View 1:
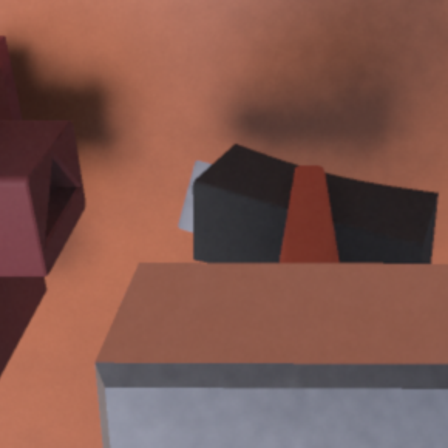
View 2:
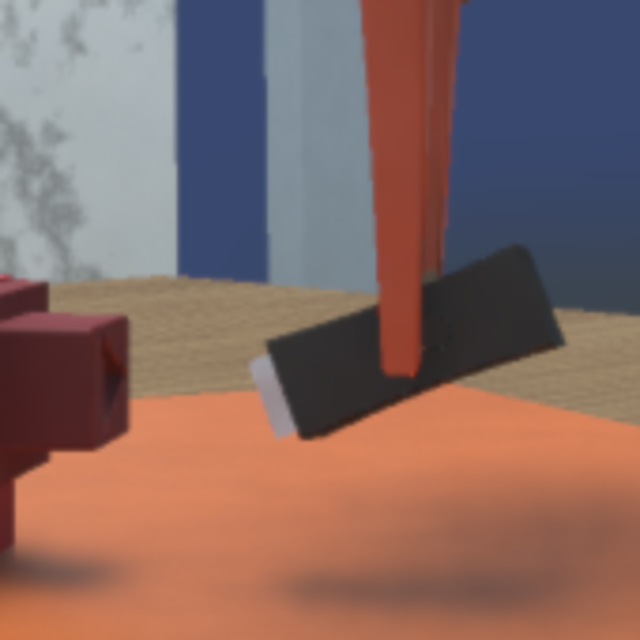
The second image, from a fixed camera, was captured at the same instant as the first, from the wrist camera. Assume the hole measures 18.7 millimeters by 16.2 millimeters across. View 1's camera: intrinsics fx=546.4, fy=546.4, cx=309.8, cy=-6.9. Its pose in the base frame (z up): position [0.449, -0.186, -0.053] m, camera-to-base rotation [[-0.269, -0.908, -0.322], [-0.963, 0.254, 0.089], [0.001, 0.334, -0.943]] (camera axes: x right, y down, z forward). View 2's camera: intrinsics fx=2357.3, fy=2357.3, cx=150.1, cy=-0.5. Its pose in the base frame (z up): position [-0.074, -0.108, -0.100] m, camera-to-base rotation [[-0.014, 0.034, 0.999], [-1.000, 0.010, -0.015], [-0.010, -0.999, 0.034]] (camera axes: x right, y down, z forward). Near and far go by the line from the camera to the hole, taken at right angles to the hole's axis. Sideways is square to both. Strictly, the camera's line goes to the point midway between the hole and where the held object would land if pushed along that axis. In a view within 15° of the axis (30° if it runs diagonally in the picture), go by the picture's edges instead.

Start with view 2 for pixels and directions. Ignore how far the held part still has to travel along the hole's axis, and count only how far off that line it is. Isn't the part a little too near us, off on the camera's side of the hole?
Yes

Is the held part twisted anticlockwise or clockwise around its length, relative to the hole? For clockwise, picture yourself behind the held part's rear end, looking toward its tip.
clockwise

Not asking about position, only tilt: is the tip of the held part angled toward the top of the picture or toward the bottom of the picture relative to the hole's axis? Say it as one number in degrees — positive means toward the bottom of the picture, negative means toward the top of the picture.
22

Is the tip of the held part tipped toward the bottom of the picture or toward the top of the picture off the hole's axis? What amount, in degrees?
down, 22°
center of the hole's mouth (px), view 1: (60, 194)
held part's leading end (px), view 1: (195, 193)
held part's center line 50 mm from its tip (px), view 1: (402, 252)
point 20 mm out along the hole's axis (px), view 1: (146, 195)
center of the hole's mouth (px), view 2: (111, 381)
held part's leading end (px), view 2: (267, 400)
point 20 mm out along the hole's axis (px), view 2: (213, 383)
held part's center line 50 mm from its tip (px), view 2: (514, 305)
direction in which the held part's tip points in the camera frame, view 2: [-0.90, 0.39, 0.22]
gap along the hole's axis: 0.0308 m
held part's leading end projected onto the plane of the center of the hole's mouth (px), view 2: (109, 396)
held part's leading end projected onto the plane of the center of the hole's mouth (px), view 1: (66, 192)

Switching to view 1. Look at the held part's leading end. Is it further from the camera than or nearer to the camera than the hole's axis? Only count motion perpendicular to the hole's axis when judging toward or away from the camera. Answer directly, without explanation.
further

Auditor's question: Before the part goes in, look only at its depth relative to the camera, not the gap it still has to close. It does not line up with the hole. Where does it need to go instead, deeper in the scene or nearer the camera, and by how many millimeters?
Nearer the camera, 3.1 mm
